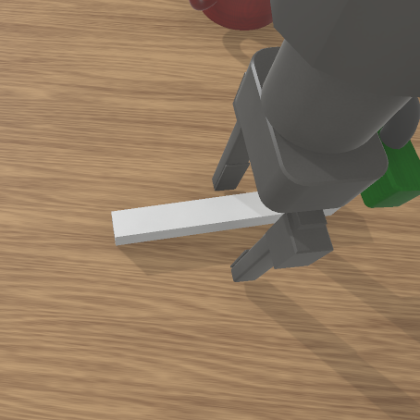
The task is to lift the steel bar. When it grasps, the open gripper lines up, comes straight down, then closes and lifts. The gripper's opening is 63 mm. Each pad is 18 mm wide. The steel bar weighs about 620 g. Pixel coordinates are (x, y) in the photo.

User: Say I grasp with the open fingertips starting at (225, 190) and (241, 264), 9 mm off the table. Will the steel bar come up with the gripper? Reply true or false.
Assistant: true
